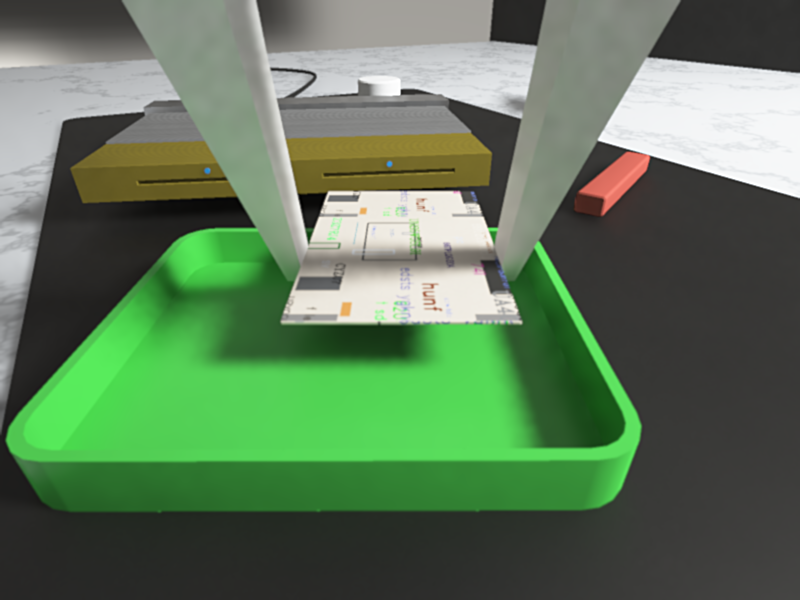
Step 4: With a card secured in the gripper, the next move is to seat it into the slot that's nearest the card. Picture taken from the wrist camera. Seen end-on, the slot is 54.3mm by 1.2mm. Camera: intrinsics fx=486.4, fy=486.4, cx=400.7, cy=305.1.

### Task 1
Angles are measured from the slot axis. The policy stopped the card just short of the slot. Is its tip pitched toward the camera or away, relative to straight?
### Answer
Its tip is pitched away from the camera.

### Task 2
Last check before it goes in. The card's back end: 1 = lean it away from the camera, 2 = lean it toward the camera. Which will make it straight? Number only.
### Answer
1

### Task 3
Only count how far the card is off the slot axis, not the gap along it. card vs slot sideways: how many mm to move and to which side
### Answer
1.7 mm, left

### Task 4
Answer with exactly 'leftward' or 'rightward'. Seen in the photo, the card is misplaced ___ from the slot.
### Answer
rightward

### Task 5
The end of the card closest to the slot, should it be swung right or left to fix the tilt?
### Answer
It should be swung left.

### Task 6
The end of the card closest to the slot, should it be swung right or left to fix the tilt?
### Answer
It should be swung left.

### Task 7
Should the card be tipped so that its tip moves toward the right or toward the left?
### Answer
Its tip should move toward the left.
